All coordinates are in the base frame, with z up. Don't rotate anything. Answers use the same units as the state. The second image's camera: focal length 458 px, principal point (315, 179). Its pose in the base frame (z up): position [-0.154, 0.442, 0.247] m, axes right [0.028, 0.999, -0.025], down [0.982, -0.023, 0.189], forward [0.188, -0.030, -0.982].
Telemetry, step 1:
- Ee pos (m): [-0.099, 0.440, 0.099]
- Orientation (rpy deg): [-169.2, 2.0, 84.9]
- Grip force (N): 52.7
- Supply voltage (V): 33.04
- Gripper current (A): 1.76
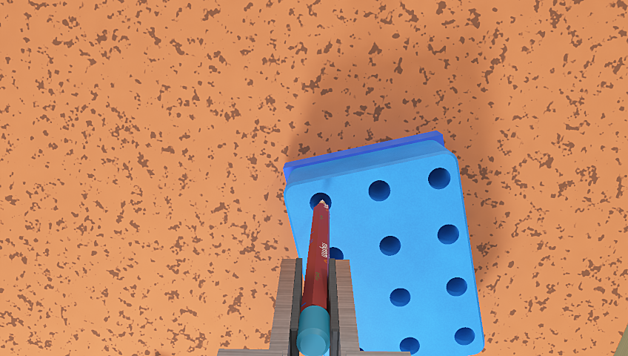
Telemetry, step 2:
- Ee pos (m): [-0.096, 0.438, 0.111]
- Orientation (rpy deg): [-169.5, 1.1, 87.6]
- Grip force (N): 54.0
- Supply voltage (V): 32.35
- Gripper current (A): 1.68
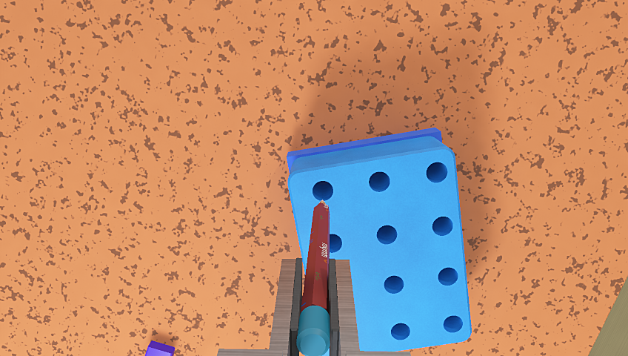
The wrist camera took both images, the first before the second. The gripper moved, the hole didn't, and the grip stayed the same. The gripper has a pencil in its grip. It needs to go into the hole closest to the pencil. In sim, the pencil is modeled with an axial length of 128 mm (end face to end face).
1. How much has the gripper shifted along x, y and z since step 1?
[0.003, -0.002, 0.012]
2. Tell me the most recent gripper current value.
1.68 A
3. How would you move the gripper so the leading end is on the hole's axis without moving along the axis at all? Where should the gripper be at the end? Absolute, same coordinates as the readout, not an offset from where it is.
[-0.097, 0.438, 0.111]
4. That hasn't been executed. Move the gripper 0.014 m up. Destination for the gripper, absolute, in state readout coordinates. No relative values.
[-0.096, 0.438, 0.125]
